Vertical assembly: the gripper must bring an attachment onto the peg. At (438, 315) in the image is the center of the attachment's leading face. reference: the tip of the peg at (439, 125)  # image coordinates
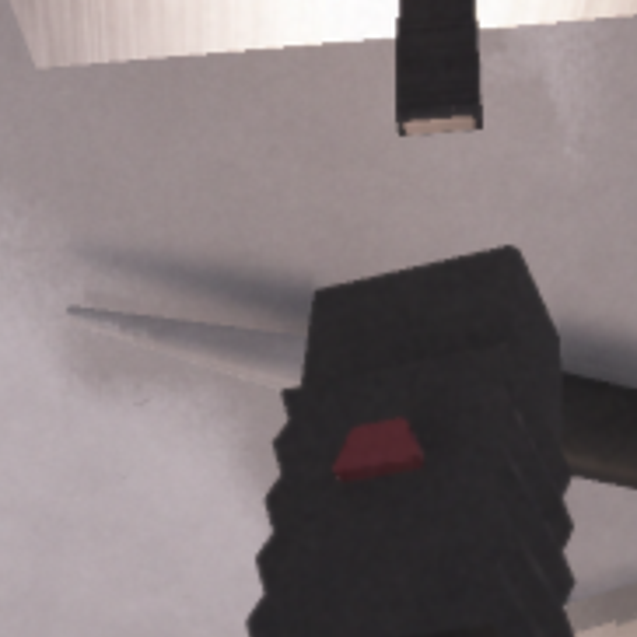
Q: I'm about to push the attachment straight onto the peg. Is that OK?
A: Not yet. Tilt the attachment's tail end 3.1 degrees right, pivoting on its leading end. Roll it 15.0 degrees clockwise, as seen from its tail end. Shift the attachment 4 mm away from the camera. Then push it straight on.
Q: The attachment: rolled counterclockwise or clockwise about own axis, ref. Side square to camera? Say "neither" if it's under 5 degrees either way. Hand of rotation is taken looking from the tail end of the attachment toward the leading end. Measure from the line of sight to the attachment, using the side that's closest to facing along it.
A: Counterclockwise
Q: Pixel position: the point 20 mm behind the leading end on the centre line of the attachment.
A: (424, 536)
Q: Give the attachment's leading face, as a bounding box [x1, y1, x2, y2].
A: [309, 240, 563, 381]
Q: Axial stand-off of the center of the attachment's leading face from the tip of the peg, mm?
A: 26 mm
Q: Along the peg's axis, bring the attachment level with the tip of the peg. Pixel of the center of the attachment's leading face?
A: (436, 91)
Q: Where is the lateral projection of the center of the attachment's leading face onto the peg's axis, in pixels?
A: (441, 348)
